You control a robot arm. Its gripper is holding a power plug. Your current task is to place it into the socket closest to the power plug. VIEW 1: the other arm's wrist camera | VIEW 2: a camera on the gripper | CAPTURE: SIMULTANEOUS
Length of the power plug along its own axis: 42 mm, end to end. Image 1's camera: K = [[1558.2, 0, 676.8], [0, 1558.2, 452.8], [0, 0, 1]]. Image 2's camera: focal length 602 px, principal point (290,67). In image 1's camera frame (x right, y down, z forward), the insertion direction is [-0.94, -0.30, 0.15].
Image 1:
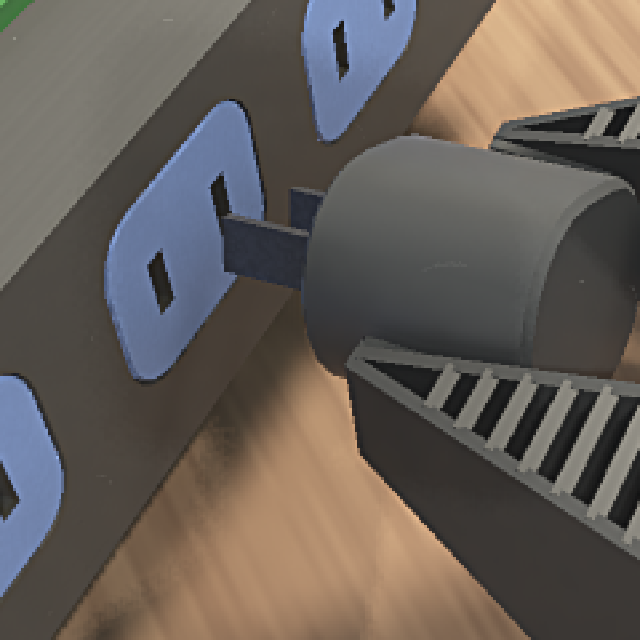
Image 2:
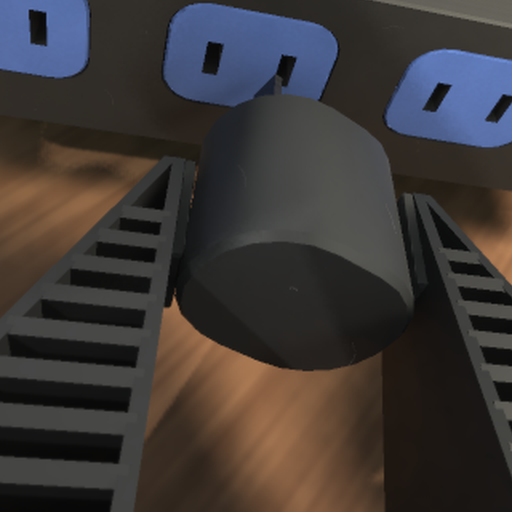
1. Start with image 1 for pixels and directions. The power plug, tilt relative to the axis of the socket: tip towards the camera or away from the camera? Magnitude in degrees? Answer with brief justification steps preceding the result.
If it were straight, the power plug would be seen about 65° from end-on
It's seen about 57° from end-on
Its back end leans 65 - 57 = 8° towards the camera, so its tip points away from the camera
Answer: 8° away
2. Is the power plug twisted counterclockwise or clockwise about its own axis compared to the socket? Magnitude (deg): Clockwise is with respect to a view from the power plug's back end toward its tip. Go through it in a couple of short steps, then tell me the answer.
Across its tip, its midline runs from (258,200) to (259,253)
Matched to the socket, that would run from (251,205) to (266,247)
So it's rolled about 25° clockwise
Answer: 25° clockwise
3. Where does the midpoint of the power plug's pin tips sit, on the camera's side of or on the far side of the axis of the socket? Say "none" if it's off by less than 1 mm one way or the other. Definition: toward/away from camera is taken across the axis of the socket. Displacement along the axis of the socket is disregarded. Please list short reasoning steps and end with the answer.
Image 1: tip at (258,226), socket at (192,242)
Image 2: tip at (295,103), socket at (248,65)
Let g be the gap along the axis, d the offset away from image 1's camera, and s the offset downward in image 1
s ≈ -3.8 mm
In image 1 it looks 6.4 mm out along the axis: 0.89 g + 0.46 d + 0.01 s = 6.4
In image 2 it looks 8.8 mm across the axis (right is positive): 0.52 d - 0.86 s = 8.8
Solving: g = 1.7 mm, d = 10.6 mm
Answer: Far side
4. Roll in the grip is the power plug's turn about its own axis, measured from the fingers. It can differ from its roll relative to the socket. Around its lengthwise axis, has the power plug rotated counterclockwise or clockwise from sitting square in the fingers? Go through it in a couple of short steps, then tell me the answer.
Across its tip, its midline runs from (258,200) to (259,253)
Square in the fingers, that would run from (251,205) to (266,247)
So it's rolled about 25° clockwise
Answer: Clockwise
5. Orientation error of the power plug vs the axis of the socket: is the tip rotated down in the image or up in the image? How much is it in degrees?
3° down
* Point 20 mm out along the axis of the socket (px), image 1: (362,295)
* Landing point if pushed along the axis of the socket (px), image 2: (295,97)
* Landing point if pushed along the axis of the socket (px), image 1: (245,222)
